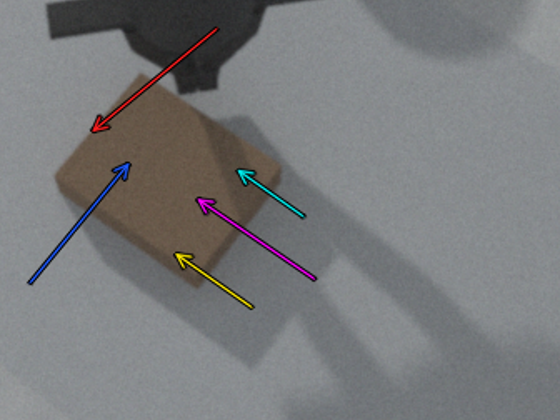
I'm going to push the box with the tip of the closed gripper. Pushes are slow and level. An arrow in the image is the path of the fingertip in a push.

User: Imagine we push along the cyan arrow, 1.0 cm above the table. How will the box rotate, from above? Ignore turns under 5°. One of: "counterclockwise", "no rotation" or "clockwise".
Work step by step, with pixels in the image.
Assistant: The push goes from (303, 216) to (238, 170).
In the image, it goes mostly left.
The center of mass is at (168, 178).
The push's line passes above the center of mass.
Pushing left, above the center of mass, turns it counterclockwise.
Answer: counterclockwise
